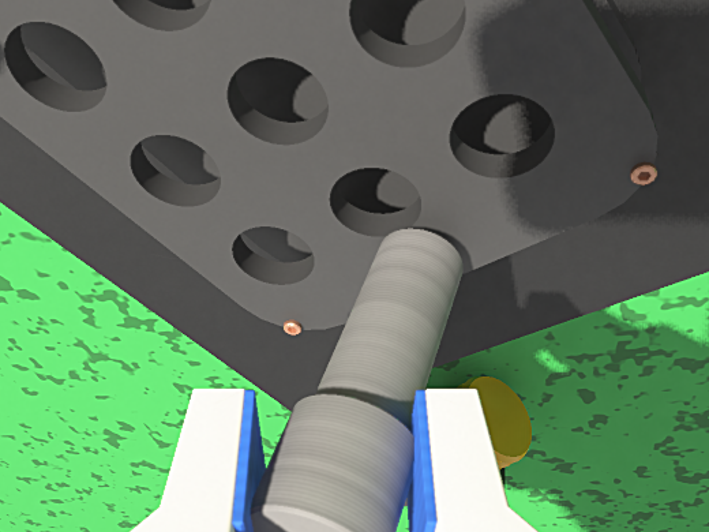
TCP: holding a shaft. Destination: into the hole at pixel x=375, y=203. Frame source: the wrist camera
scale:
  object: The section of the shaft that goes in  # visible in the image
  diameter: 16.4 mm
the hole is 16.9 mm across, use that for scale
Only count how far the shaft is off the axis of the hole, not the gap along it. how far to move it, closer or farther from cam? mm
closer, 10.6 mm
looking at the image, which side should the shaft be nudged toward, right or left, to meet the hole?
left
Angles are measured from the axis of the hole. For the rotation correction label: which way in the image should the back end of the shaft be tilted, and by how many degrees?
Right, 11.6°
